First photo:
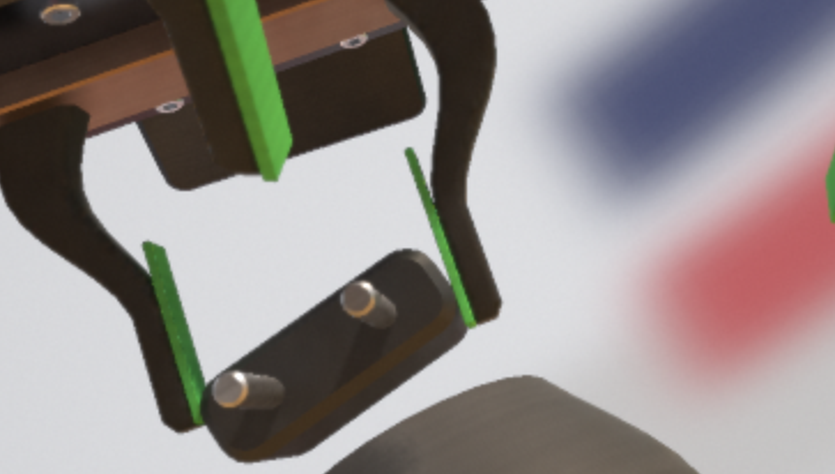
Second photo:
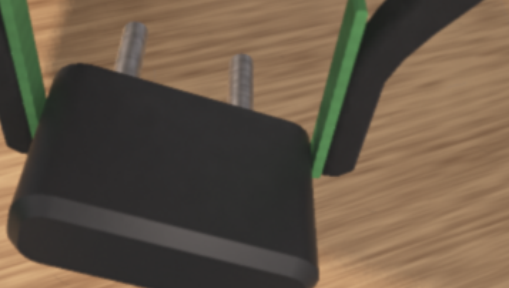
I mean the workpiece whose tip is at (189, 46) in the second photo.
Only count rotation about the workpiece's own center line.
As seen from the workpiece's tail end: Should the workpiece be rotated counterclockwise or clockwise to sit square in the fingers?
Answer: Counterclockwise

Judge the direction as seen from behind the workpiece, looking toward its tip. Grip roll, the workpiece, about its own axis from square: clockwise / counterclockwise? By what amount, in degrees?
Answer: Clockwise, 16 deg

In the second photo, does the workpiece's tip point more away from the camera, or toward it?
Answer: Away

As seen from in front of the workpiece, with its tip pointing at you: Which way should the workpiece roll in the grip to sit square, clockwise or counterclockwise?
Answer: Clockwise
